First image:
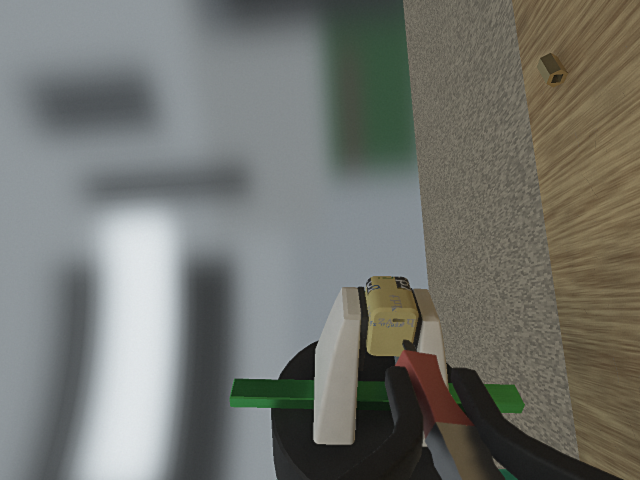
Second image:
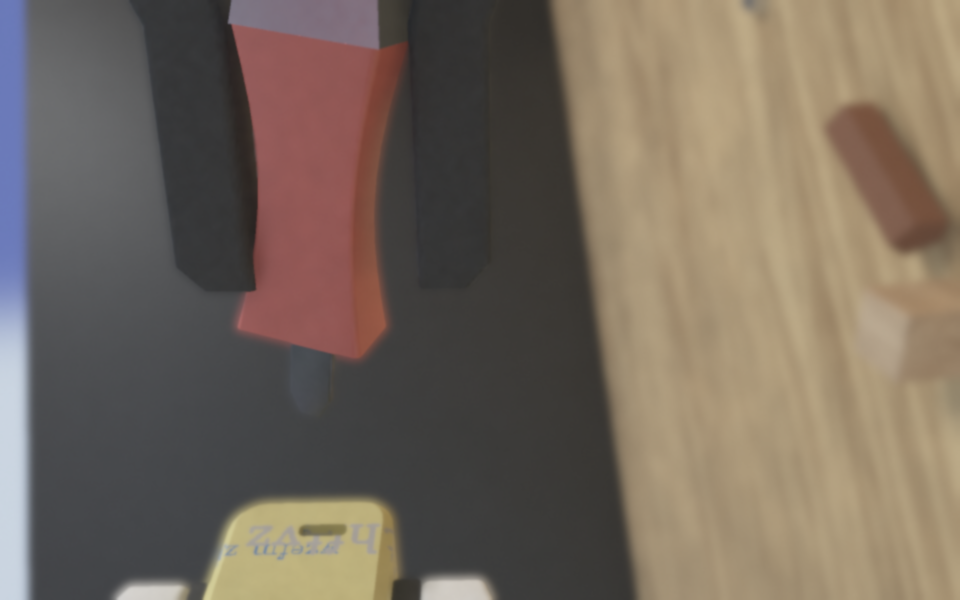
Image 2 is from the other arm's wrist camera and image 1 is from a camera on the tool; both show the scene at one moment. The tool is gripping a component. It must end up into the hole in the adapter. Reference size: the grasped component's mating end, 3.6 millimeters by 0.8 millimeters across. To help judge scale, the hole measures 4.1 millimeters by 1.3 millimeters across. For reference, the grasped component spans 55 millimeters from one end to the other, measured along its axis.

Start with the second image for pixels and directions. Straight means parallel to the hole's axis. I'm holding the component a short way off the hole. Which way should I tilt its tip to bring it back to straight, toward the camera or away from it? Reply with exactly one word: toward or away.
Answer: away
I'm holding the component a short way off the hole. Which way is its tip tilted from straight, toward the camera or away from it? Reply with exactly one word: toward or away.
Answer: toward
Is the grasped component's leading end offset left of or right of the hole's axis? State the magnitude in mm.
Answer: right, 1 mm
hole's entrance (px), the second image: [322, 530]
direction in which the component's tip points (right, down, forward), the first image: [-0.13, -0.45, 0.88]
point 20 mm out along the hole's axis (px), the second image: [291, 335]
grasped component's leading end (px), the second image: [310, 414]
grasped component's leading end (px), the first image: [405, 340]
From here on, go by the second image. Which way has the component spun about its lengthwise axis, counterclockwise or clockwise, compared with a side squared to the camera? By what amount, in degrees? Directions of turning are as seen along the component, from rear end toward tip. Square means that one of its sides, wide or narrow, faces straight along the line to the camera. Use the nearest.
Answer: clockwise, 25°
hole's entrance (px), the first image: [399, 320]
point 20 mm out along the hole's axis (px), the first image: [411, 372]
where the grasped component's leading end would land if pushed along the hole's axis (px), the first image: [399, 314]
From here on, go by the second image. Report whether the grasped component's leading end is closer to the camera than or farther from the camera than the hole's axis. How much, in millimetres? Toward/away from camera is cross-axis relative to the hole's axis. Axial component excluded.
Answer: farther, 2 mm
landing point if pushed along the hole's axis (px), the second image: [325, 508]
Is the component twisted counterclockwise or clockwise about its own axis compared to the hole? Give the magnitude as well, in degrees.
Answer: clockwise, 16°
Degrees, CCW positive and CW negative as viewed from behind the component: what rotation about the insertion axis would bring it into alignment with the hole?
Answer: 16°
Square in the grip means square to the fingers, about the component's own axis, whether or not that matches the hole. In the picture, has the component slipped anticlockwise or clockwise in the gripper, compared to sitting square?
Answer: clockwise
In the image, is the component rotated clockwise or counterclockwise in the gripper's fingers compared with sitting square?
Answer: clockwise
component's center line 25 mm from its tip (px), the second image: [320, 106]
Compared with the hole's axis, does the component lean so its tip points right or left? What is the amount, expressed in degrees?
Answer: left, 9°
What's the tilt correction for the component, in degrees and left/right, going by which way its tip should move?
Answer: 9° right
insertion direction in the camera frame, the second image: [0.01, 0.86, 0.51]
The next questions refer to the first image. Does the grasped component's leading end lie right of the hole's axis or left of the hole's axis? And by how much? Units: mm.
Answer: right, 1 mm
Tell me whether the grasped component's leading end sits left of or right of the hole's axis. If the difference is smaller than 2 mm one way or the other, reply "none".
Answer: none
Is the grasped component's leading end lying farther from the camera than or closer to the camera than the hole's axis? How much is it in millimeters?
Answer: closer, 2 mm
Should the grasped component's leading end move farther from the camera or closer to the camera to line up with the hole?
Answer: farther
